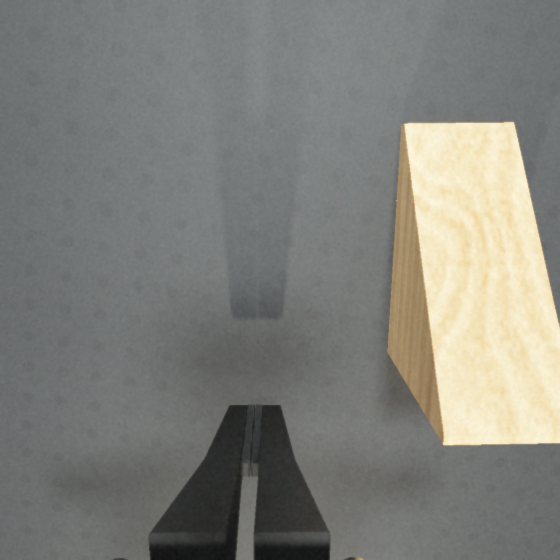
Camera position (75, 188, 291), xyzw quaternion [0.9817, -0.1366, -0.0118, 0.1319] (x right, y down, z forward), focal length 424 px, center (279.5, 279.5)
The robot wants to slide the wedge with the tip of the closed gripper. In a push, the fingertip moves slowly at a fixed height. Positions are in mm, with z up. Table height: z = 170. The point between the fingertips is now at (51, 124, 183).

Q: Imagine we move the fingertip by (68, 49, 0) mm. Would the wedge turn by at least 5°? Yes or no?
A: Yes

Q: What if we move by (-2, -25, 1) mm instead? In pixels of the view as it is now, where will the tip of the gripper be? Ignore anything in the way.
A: (273, 486)
